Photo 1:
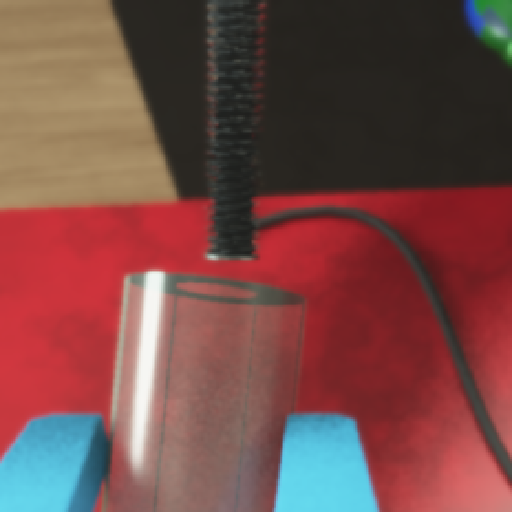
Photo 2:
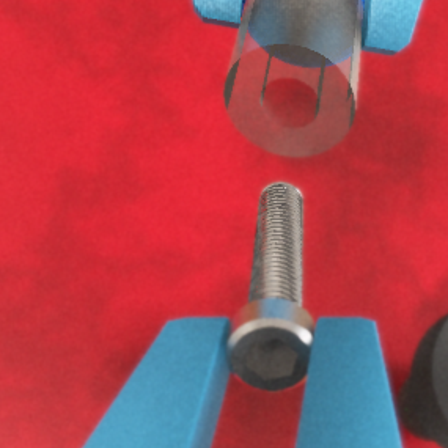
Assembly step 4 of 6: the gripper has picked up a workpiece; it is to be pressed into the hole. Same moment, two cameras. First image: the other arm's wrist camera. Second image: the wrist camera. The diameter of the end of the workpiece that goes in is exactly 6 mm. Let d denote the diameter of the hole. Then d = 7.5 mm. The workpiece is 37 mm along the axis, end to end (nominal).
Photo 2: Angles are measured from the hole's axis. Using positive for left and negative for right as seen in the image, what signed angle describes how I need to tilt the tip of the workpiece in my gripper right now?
-2°

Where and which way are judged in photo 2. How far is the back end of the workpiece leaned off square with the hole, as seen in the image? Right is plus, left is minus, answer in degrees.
2°

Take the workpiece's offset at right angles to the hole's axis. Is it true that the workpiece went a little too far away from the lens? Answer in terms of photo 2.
Yes

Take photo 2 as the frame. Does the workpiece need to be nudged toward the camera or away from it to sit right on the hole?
Toward it

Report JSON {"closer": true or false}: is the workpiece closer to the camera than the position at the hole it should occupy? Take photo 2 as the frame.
{"closer": false}

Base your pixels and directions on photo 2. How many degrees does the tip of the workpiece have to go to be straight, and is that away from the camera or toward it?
15°, toward the camera

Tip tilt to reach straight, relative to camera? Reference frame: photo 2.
15° toward the camera.

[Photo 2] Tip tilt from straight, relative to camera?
15° away from the camera.
